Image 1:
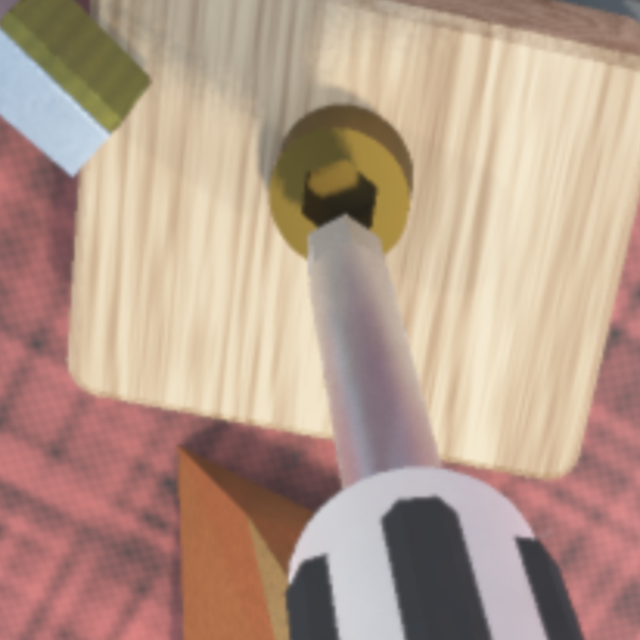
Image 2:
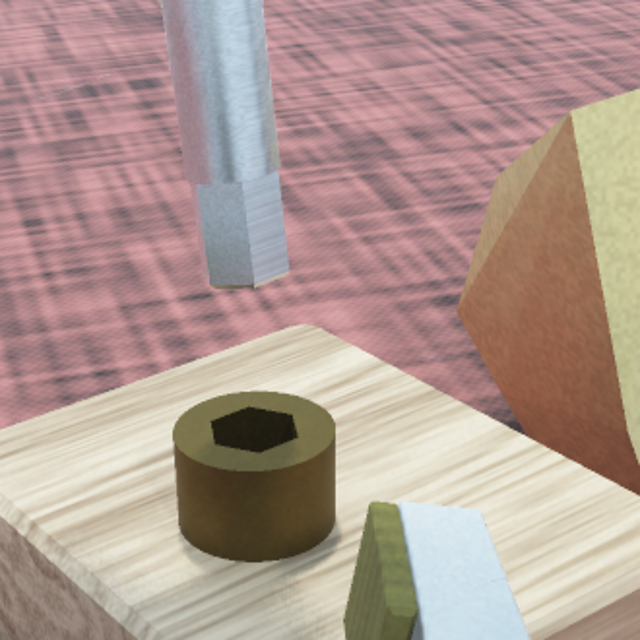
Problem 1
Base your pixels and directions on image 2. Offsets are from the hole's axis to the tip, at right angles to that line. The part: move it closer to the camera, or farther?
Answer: Closer

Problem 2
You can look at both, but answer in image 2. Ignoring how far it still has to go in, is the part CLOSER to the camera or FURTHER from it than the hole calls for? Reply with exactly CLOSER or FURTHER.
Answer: FURTHER

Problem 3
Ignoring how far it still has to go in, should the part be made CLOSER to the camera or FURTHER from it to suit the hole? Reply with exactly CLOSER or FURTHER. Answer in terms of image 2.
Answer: CLOSER

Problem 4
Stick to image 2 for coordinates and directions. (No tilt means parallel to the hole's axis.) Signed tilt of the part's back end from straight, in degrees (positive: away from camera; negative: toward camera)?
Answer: +6.6°

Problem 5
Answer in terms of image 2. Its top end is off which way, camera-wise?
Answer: Away from the camera.

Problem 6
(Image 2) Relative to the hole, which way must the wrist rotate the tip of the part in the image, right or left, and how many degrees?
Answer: Left, 5.2 degrees
